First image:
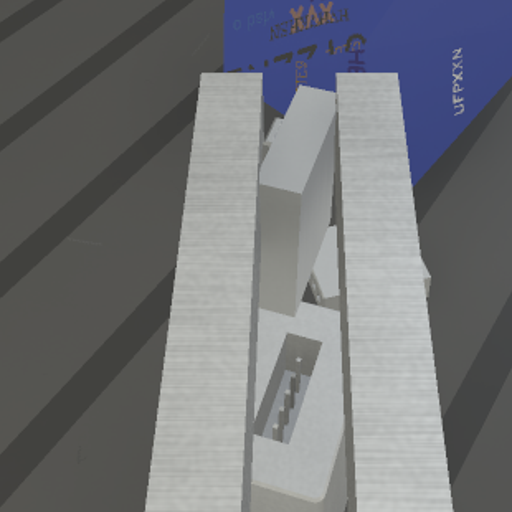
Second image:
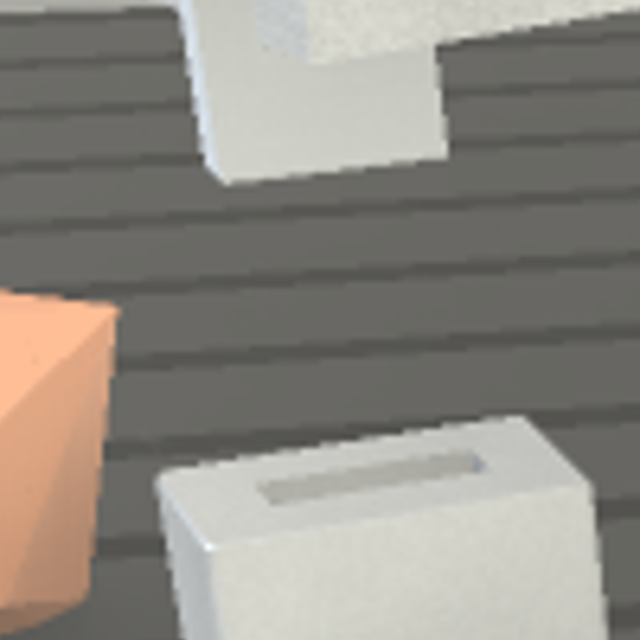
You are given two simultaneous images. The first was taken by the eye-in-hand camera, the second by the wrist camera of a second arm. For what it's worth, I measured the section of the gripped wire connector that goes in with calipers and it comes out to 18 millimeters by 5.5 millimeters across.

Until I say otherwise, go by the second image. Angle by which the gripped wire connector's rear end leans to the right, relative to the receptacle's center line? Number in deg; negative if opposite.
0
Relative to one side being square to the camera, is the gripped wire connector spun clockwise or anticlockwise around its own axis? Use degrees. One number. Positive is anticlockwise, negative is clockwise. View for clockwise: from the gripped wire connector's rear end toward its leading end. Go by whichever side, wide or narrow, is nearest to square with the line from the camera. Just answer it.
12
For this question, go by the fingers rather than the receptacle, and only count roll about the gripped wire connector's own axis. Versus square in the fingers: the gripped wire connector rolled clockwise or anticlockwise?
Clockwise
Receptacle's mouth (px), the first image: (287, 385)
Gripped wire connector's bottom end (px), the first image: (294, 262)
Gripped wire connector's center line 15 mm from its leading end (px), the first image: (298, 182)
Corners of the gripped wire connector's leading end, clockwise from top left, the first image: (293, 212), (330, 221), (294, 319), (254, 308)
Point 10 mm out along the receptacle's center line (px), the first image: (290, 341)
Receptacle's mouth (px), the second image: (372, 476)
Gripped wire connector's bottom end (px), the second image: (327, 163)
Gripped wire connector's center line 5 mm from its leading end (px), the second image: (318, 101)
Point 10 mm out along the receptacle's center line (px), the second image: (356, 362)
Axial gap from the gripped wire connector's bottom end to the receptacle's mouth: 26.5 mm
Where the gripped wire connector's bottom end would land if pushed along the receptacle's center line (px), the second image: (372, 476)
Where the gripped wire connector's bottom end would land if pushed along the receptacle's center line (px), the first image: (288, 385)
